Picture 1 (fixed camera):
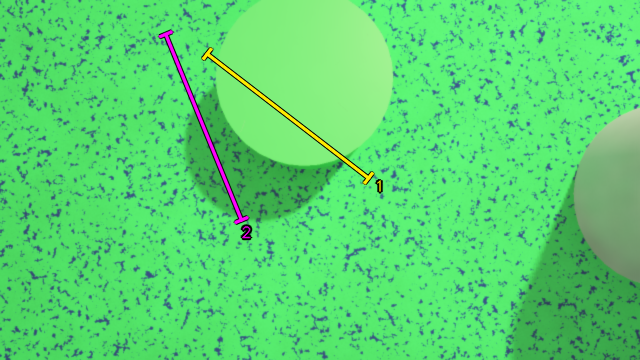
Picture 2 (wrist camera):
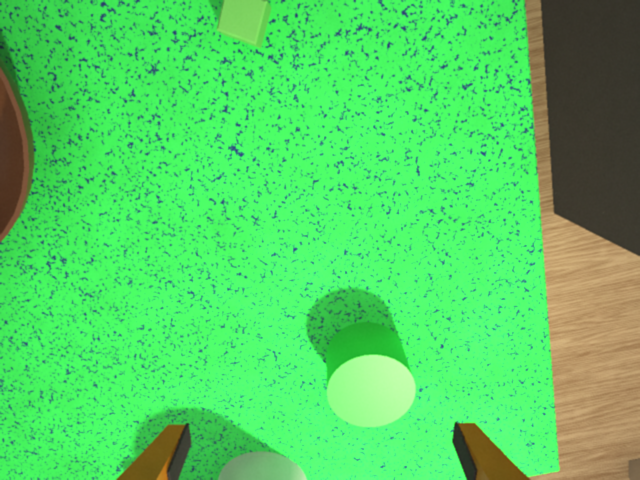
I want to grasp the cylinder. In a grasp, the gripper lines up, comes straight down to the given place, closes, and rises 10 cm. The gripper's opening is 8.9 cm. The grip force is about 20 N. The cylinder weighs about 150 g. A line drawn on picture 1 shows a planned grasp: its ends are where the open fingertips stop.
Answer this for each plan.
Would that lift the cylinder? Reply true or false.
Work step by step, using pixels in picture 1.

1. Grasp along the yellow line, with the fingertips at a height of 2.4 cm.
Open fingertips: (207, 53) and (368, 178)
Way in: clear.
The fingers overlap it by 2.2 cm from their tips.
Width at the pads: 6.4 cm
Once gripped, the pads press on it about 10° from head-on.
Weight: about 150 g
Center of mass: (306, 90), 1.4 cm horizontally from the middle of where it's gripped
The pads can hold that.
Answer: true
